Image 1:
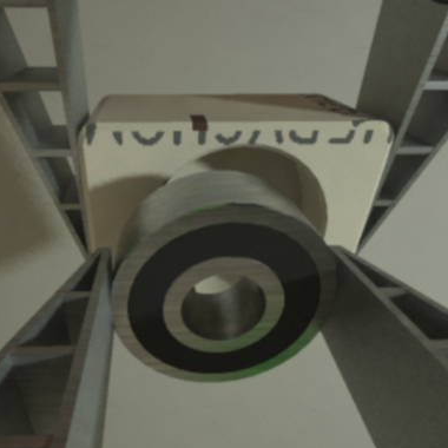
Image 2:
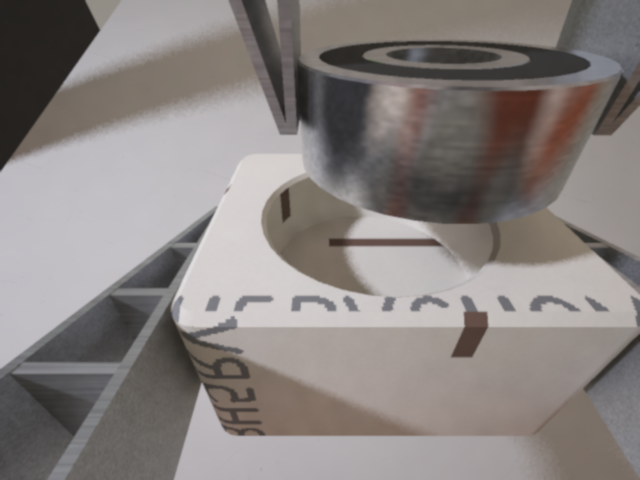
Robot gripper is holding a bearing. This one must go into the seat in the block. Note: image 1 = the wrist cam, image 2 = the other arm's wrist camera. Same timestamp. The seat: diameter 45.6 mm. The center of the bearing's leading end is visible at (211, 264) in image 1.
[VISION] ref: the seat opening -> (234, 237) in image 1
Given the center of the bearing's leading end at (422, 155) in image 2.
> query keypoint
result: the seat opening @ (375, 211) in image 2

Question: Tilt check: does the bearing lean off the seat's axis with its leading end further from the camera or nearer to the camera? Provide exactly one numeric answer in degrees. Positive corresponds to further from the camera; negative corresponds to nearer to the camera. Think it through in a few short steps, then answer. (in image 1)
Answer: If it were straight, the bearing would be seen about 34° from end-on
It's seen about 34° from end-on
Its rear end leans 34 - 34 = 0°
Answer: 0
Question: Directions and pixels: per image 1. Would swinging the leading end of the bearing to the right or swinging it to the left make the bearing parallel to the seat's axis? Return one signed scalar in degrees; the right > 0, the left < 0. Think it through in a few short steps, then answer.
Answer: Leading end at (211, 264)
10 mm back along its center line: (218, 289)
If it were straight, that would be at (217, 289)
The difference has a component of 0.7 px to the right
At about 4.7 px/mm, that's 0.7 / 4.7 = 0.1 mm
Its rear end leans asin(0.1 / 10) = 1° that way, so its leading end points to the left
Answer: 1
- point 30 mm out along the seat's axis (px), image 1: (262, 310)
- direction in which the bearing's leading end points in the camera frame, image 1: [-0.05, -0.58, 0.81]
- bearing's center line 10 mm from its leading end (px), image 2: (433, 99)
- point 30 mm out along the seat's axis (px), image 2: (397, 42)
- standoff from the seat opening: 11.7 mm
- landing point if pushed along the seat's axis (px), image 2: (411, 208)
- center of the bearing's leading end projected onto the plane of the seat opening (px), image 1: (205, 240)
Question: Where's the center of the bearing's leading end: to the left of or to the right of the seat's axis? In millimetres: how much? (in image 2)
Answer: 7.1 mm right
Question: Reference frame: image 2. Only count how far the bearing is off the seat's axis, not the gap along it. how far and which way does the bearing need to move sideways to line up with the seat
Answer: 7.1 mm left
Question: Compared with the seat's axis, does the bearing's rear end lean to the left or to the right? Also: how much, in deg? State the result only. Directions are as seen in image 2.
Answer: 1 deg left
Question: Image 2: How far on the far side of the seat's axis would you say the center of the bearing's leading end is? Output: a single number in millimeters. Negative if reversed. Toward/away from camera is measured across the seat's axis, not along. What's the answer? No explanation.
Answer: 2.9
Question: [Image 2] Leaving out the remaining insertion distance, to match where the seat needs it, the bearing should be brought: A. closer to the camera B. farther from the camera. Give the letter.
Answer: A
